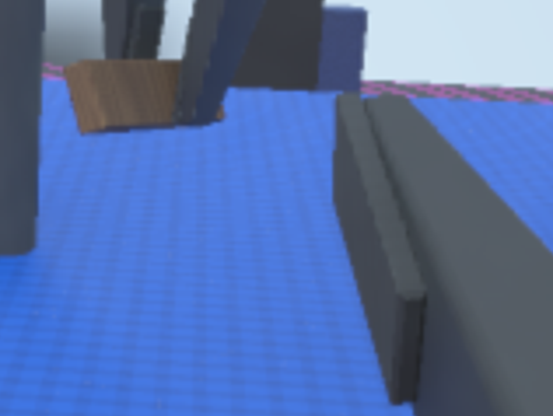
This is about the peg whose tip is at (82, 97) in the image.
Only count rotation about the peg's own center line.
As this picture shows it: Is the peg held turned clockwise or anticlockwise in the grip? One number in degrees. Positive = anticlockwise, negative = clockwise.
+28.6
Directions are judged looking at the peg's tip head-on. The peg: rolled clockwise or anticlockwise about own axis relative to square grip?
anticlockwise
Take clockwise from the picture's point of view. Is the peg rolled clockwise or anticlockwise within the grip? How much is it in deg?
anticlockwise, 28.6°
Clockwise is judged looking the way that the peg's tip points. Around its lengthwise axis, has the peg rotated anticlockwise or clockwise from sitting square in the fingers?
clockwise
